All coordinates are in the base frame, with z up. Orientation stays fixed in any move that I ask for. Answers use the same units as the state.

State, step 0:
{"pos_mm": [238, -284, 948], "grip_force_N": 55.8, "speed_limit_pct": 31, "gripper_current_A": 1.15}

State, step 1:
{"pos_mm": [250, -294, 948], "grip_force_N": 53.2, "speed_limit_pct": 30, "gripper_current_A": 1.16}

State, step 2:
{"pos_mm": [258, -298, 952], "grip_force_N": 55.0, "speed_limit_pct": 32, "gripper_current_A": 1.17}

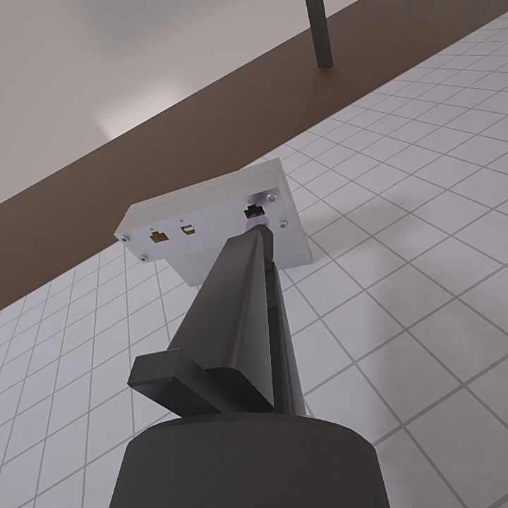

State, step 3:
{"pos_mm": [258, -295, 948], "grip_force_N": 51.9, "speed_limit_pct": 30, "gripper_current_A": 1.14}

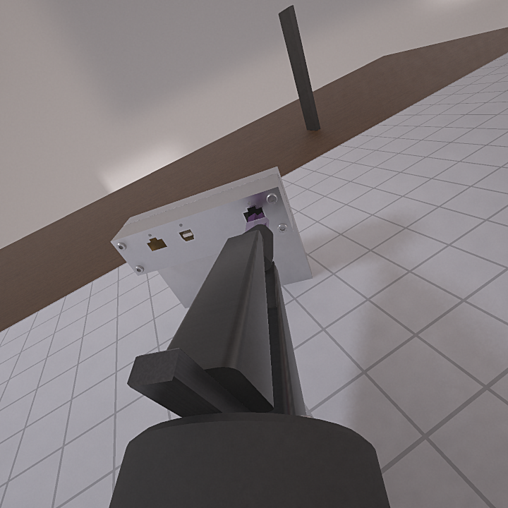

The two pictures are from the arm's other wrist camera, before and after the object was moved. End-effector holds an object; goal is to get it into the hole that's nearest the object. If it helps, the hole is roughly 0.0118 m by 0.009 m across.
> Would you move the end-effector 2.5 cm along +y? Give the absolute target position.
[258, -270, 948]
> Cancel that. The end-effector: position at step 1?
[250, -294, 948]
